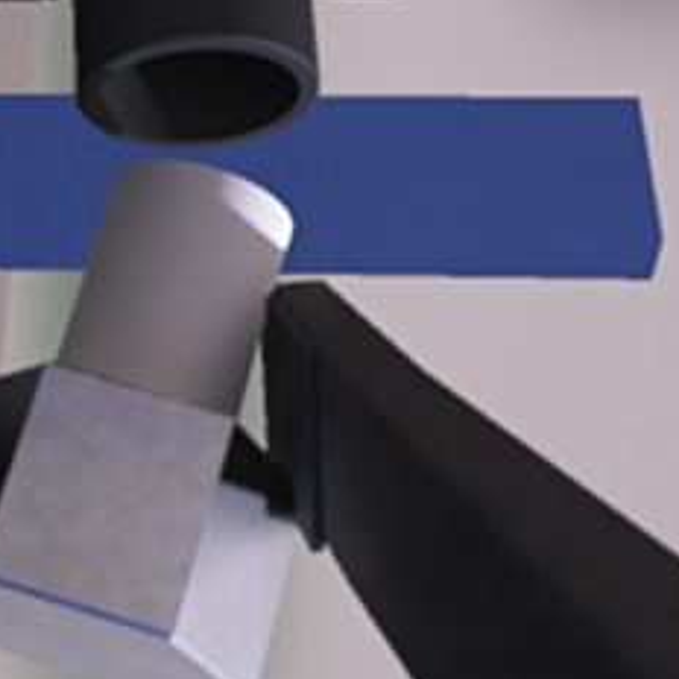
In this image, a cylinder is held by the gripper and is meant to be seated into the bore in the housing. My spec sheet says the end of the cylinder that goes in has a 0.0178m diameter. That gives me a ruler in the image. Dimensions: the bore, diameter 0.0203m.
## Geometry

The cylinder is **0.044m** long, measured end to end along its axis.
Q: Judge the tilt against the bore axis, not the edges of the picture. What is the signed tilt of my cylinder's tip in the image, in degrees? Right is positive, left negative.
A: 18.6°
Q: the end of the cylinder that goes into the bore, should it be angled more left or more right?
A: left
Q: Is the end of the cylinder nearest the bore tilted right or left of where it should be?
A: right
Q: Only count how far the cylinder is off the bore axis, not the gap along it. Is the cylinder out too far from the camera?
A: Yes
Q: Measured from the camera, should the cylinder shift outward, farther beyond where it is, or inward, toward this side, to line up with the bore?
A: Inward
